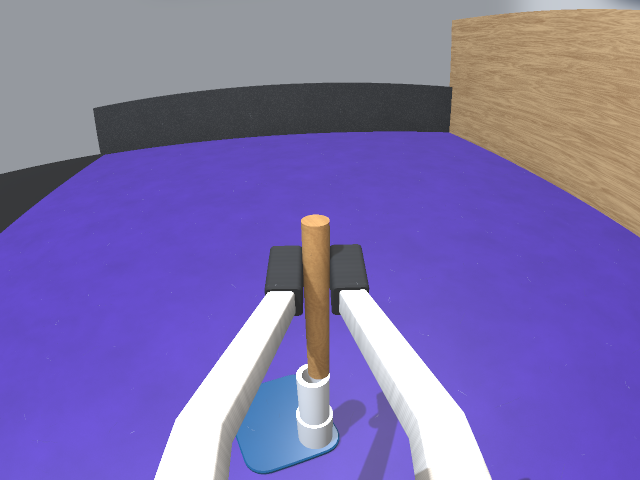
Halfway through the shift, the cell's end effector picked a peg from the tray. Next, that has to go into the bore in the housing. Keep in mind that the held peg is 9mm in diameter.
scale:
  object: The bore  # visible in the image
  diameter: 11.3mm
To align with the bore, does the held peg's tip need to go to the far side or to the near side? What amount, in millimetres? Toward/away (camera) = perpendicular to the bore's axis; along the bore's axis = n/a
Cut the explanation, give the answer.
far side, 20 mm
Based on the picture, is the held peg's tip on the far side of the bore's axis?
no
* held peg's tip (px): (318, 371)
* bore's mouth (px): (312, 375)
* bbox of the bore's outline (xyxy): [301, 366, 324, 383]
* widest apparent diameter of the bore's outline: 22 px
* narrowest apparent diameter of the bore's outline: 16 px
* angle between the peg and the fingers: 97°
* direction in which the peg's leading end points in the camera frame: [0.01, 0.88, 0.47]
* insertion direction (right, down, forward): [0.01, 0.88, 0.47]
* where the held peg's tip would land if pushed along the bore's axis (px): (319, 406)
